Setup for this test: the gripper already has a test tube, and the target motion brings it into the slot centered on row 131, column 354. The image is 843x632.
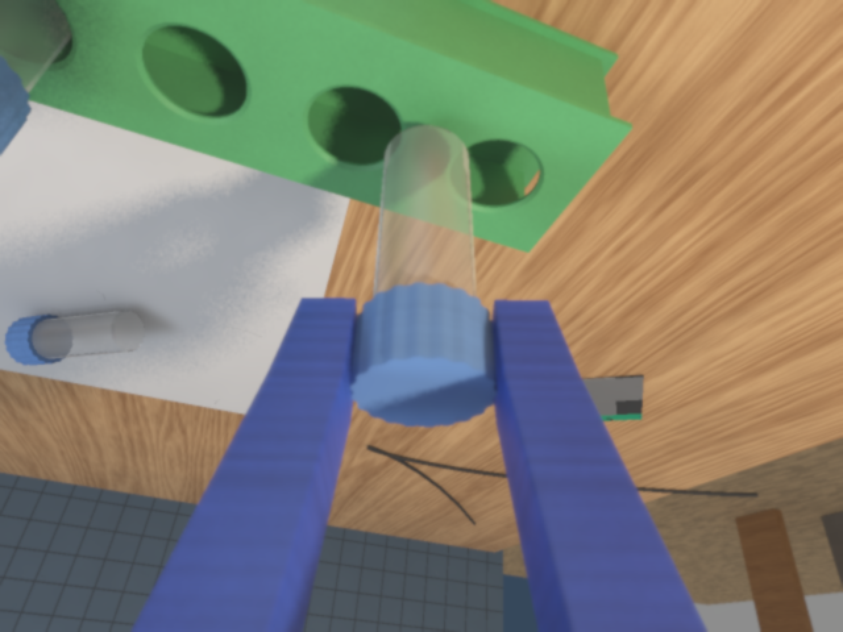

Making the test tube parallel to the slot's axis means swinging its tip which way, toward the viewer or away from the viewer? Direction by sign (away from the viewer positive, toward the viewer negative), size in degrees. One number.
-4
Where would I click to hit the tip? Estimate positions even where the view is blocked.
(426, 159)
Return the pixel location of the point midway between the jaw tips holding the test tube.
(424, 325)
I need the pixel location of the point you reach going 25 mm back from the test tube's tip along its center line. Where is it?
(425, 238)
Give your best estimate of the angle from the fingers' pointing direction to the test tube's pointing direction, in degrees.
11
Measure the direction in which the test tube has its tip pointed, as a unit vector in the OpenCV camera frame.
[0.01, -0.80, 0.60]
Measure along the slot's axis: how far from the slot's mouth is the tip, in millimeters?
5.5 mm
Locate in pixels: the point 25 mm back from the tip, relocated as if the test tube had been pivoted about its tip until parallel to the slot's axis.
(417, 243)
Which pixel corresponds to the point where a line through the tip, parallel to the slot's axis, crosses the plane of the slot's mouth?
(428, 143)
